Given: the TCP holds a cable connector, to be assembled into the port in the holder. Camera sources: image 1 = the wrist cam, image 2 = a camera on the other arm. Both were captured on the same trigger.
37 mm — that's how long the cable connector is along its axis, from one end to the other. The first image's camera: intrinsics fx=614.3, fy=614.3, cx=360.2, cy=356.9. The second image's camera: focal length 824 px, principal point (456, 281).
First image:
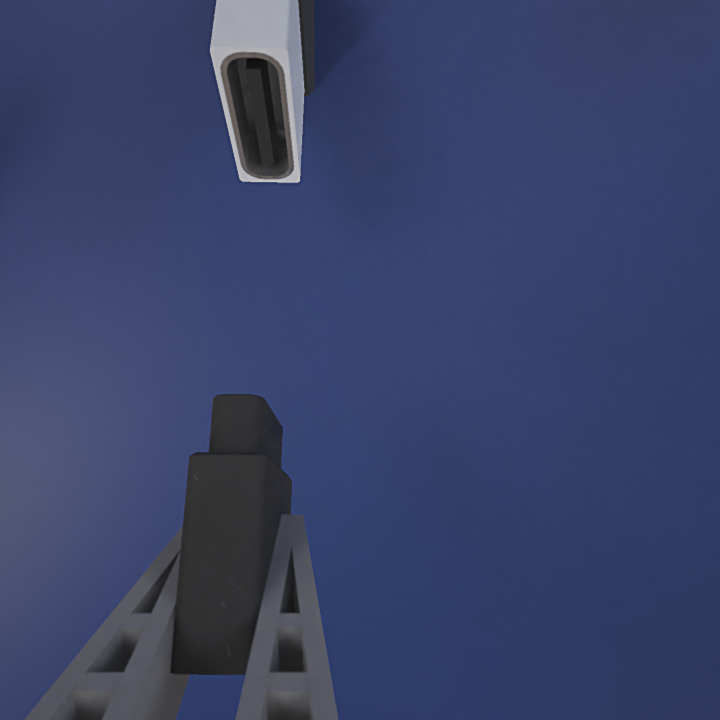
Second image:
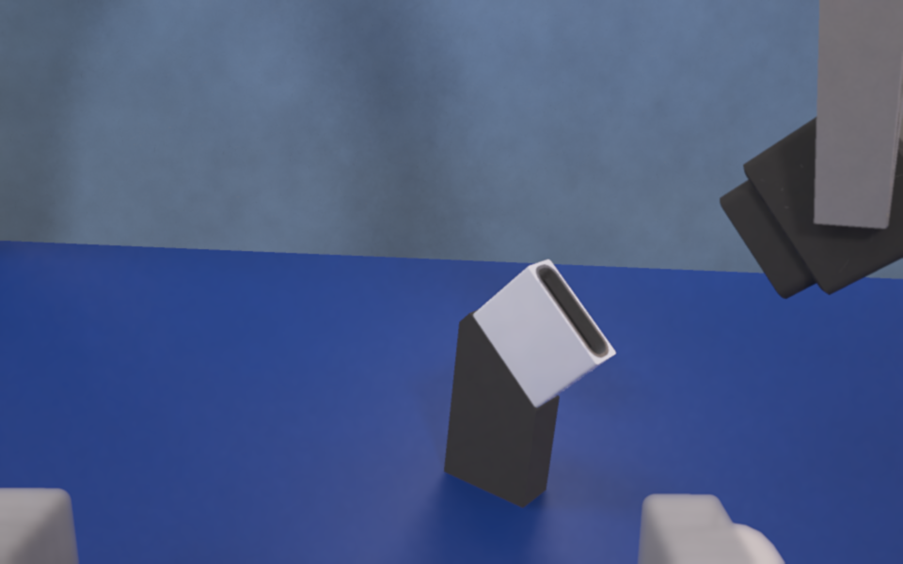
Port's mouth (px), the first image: (260, 123)
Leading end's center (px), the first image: (251, 413)
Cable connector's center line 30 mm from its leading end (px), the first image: (240, 604)
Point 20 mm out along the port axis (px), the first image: (253, 216)
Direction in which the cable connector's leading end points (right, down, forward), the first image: [0.01, -0.95, 0.30]
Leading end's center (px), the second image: (753, 247)
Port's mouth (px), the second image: (572, 310)
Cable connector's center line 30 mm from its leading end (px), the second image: (876, 175)
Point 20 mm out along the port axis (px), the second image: (625, 268)
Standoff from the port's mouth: 49.5 mm
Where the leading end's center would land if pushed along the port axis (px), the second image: (603, 355)
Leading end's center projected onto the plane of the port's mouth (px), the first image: (268, 177)

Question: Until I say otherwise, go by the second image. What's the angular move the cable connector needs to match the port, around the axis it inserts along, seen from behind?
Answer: 2 degrees clockwise

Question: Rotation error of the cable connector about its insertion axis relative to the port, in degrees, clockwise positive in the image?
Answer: -2

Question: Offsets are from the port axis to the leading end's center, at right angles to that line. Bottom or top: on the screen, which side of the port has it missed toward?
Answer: bottom

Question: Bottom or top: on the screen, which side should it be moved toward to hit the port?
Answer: top

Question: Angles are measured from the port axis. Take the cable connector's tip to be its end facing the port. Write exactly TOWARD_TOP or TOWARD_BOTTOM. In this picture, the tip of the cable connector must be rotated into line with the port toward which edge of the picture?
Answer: TOWARD_BOTTOM

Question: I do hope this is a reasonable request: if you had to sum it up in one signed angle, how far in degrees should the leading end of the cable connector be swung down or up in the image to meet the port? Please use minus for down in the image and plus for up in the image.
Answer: -5°
